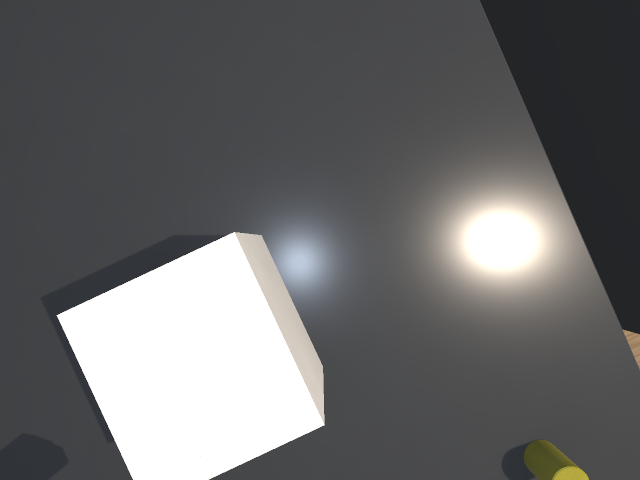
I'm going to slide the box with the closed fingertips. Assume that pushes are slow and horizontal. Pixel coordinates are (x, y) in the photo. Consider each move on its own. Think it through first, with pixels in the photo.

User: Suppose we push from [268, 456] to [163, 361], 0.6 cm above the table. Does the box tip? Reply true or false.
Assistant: Center of mass: [215, 345]
The push is 0.6 cm up, and the edge of the base is 6.3 cm past the center of mass.
Tipping takes table friction over about 10.5, and most tables have less.
Answer: false

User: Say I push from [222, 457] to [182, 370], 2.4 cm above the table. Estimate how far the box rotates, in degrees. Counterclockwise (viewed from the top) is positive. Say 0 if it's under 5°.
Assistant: Center of mass: [215, 345]
Looking along the push, its line passes 3.6 cm left of the center of mass.
Pushing on the left turns it clockwise.
Answer: -31
